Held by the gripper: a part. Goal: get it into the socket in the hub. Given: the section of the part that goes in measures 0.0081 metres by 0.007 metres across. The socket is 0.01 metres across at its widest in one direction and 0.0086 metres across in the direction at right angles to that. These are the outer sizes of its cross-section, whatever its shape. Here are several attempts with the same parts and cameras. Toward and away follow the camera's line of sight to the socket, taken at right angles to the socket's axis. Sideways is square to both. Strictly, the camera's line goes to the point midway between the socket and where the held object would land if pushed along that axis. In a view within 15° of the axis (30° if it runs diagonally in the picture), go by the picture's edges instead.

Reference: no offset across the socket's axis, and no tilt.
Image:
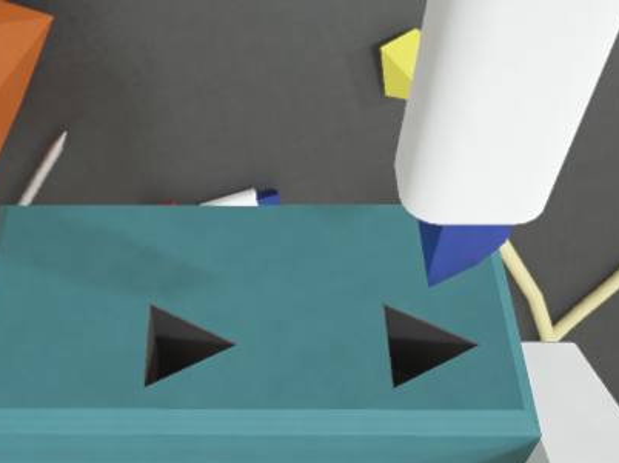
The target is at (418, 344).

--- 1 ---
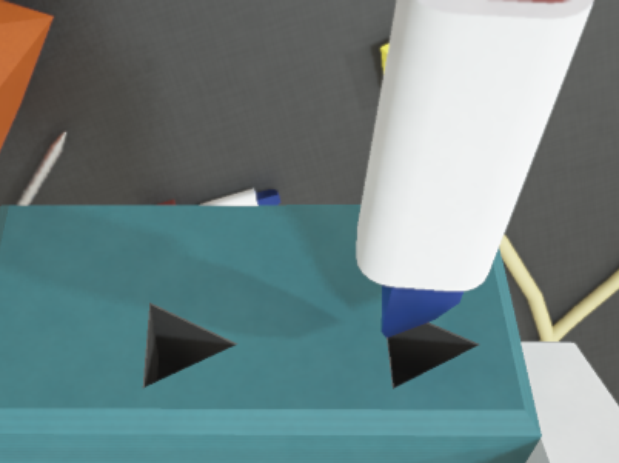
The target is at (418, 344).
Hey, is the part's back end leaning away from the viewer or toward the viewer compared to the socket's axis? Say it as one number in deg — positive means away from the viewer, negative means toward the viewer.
0
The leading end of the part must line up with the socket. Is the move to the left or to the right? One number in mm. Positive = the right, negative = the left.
2.1
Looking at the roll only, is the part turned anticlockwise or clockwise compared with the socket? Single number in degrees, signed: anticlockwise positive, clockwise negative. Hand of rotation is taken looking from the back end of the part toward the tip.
-6

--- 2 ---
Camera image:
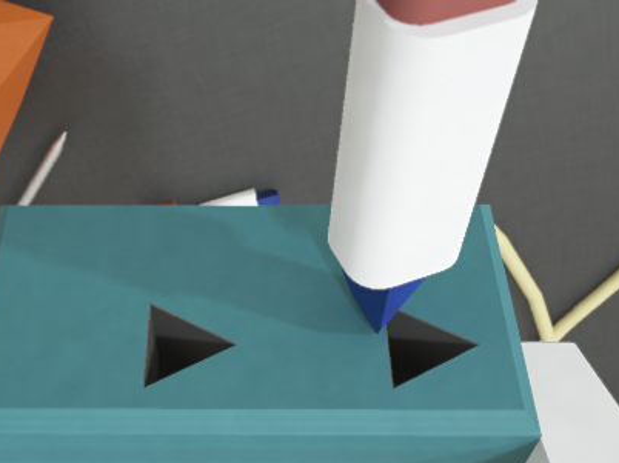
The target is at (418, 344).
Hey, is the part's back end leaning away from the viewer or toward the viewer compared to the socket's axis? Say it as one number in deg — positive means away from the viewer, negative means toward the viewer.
1
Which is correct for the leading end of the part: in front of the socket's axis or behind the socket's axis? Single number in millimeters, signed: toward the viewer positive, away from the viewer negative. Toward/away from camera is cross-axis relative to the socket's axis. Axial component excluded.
-2.7
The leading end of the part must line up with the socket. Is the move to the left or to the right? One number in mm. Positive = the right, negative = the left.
4.6
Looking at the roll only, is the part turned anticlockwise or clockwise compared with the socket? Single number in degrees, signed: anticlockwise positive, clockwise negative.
22

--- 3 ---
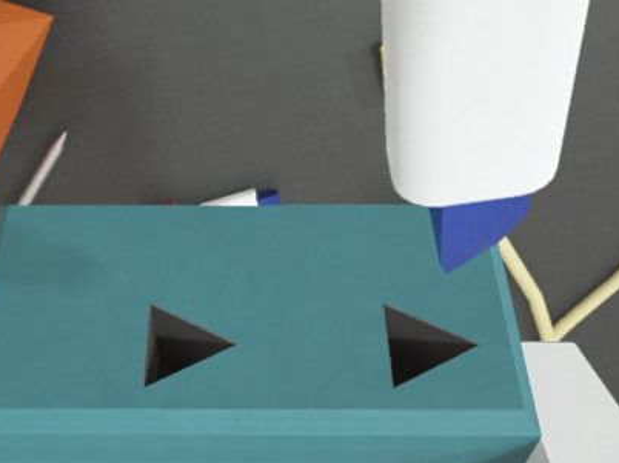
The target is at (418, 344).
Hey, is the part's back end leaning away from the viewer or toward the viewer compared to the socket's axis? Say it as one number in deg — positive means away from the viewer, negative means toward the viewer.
-4
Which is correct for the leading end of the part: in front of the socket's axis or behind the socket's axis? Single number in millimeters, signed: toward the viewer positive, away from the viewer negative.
2.5
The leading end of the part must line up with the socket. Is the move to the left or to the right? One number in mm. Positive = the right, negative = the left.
-1.0
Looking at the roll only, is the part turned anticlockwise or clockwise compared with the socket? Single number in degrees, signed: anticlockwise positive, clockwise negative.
1

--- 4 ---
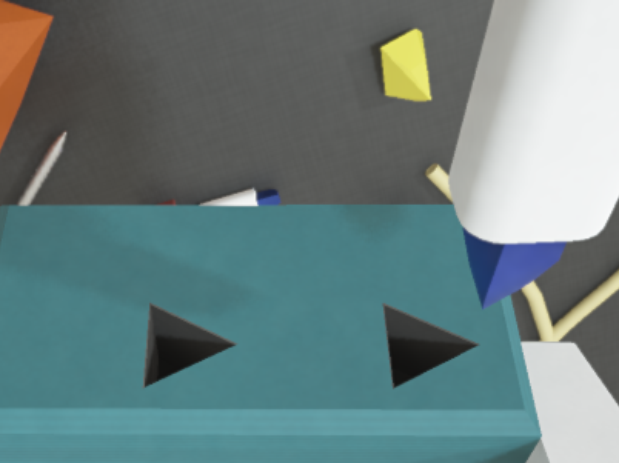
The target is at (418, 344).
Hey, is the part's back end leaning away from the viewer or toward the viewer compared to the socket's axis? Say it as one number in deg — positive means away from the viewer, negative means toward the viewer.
2
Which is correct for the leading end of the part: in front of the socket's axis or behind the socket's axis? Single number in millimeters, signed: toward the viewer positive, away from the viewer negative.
0.7
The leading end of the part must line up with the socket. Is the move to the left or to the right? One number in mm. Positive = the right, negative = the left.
-4.5
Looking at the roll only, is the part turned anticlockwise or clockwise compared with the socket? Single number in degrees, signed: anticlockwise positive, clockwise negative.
3

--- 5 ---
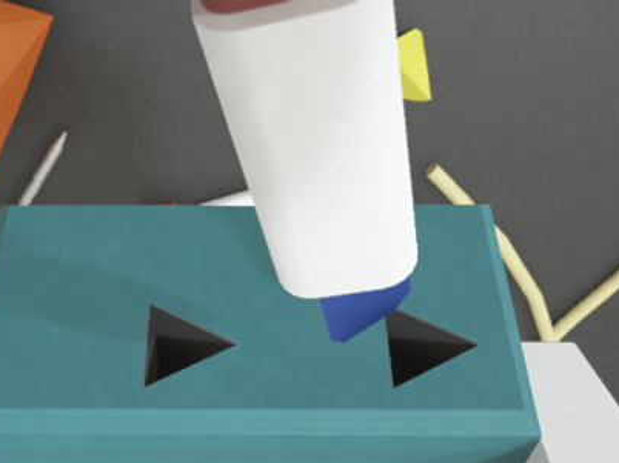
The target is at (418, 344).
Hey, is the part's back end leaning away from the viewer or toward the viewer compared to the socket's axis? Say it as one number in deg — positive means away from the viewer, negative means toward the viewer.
-6
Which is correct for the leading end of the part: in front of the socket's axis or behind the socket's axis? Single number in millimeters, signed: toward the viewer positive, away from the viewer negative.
4.3
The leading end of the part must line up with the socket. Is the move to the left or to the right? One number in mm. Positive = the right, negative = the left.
5.9
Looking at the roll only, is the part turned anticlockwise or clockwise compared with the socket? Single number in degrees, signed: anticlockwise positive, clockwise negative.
0

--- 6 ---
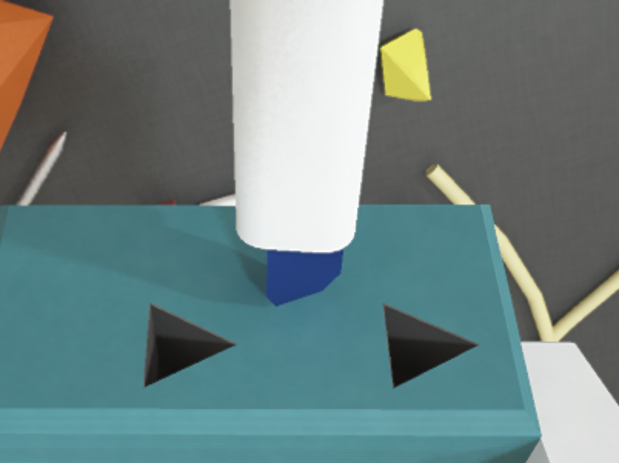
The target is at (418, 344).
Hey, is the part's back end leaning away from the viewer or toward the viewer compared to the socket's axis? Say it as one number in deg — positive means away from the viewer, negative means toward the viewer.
4
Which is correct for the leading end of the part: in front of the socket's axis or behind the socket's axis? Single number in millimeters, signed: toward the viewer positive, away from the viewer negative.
-3.9
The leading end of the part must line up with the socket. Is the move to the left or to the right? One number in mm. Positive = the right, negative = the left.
13.2
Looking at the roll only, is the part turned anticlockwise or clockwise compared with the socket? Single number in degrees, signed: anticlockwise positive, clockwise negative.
-6

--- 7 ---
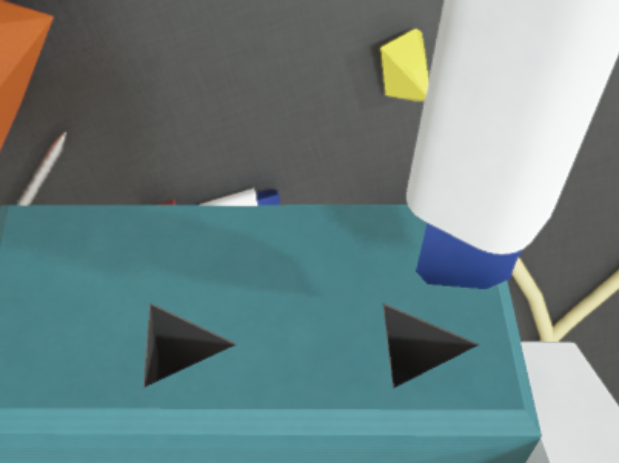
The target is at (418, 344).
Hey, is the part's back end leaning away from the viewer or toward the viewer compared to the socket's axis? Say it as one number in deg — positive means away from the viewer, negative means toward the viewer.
-2
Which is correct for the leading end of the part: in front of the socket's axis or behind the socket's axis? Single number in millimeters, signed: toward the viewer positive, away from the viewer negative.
-3.2
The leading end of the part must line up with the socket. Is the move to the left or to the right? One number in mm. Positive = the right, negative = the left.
-1.4
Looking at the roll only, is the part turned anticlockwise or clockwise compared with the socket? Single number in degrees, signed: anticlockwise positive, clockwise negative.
-38
